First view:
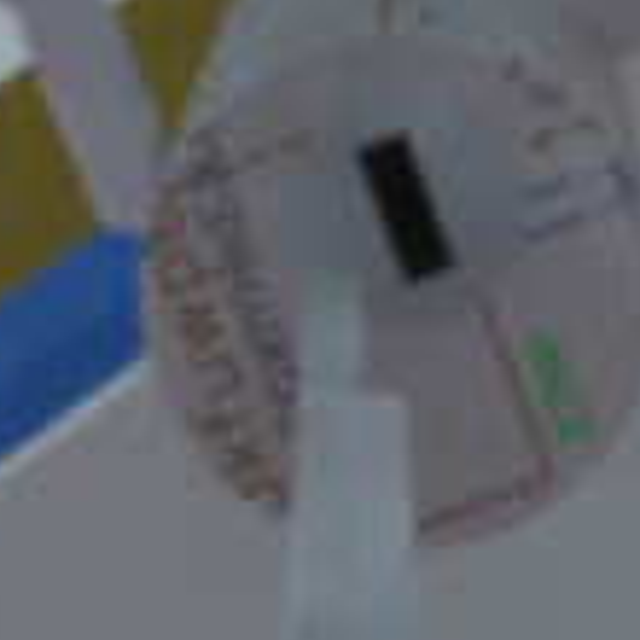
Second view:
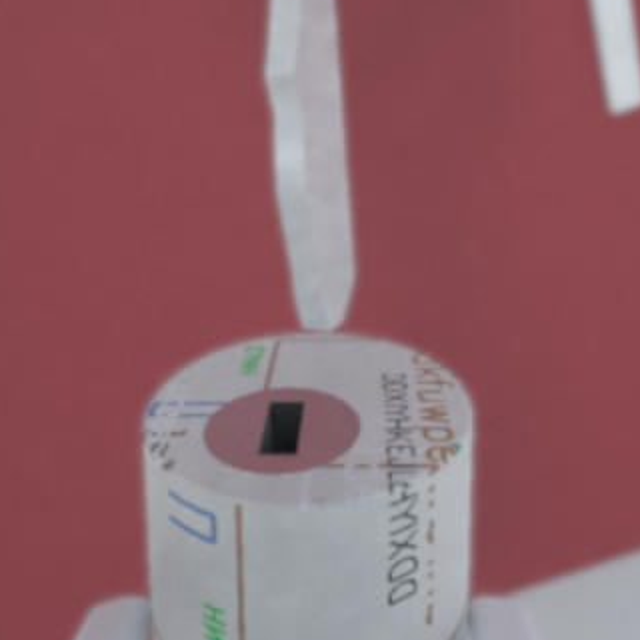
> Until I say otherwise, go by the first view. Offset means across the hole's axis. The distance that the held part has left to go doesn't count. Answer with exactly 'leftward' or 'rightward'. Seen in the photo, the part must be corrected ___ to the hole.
rightward

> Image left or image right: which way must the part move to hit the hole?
Image right

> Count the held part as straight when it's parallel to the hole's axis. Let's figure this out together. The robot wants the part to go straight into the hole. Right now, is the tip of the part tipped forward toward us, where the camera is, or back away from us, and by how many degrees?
Back away from us, 1.9 degrees.

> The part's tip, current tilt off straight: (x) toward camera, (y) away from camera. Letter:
y

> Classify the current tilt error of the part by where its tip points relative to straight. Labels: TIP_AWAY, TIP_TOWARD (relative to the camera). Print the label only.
TIP_AWAY

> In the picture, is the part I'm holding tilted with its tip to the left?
Yes

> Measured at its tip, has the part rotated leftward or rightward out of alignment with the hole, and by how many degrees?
Leftward, 3.5°

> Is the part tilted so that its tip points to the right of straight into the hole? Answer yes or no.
no

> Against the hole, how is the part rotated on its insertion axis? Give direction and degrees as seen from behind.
Clockwise 25.8°

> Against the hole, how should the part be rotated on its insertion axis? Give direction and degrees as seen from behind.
Anticlockwise 25.8°

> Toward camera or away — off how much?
1.3 mm away from the camera.
